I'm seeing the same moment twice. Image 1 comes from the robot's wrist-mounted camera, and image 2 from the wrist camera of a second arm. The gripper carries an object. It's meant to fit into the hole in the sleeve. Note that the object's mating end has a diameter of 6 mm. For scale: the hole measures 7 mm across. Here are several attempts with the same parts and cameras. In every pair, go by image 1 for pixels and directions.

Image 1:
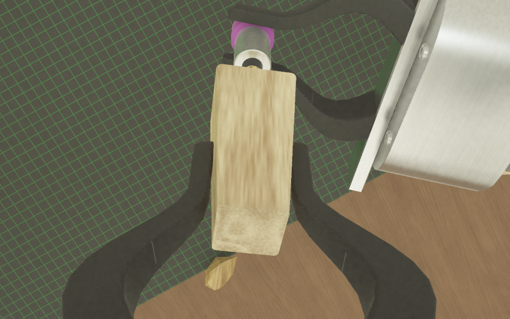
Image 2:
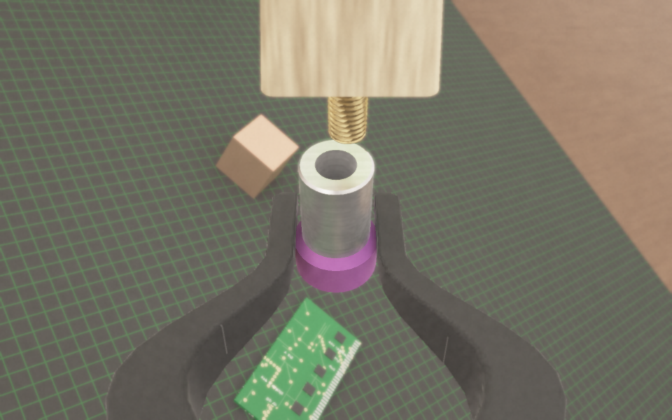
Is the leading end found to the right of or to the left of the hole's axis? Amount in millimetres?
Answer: 0.0 mm
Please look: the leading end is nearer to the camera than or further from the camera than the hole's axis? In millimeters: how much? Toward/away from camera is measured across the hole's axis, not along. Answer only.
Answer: 1.8 mm nearer
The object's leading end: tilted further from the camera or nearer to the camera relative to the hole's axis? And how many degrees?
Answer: 0°
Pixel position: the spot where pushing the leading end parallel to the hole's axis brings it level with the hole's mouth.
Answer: (252, 62)

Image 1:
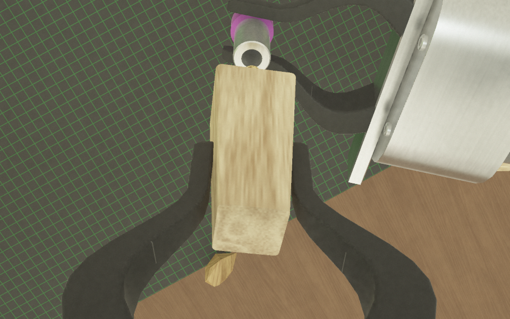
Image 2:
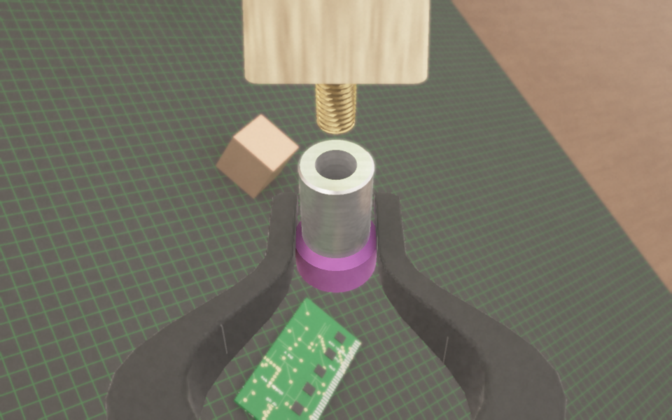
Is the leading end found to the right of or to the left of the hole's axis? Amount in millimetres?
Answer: 0.0 mm
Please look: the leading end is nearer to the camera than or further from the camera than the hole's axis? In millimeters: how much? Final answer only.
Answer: 0.0 mm
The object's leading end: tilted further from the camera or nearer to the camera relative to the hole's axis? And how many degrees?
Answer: 0°
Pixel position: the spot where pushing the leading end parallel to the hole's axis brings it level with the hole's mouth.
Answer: (251, 58)

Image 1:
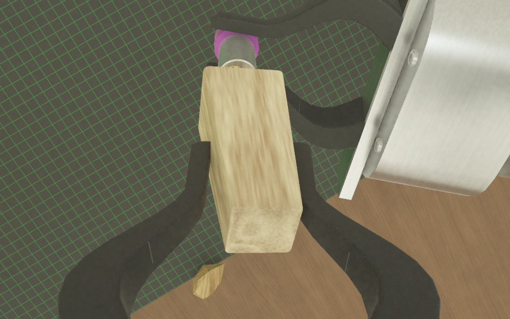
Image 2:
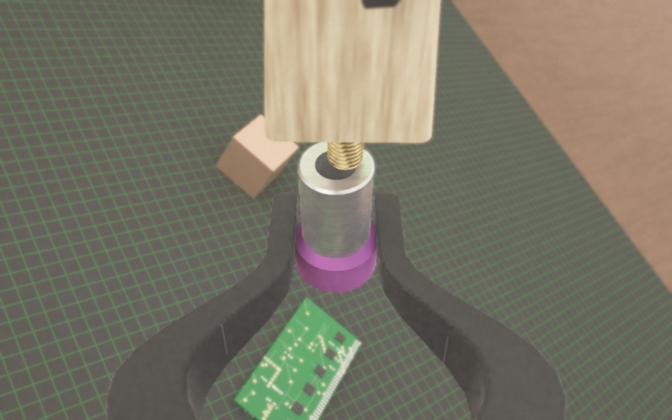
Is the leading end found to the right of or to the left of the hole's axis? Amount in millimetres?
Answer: 1.1 mm left
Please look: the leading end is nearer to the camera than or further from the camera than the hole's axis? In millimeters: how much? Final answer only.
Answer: 1.7 mm nearer
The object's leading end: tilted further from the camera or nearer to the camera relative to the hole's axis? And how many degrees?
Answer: 0°
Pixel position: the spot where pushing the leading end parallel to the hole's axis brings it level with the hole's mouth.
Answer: (234, 72)
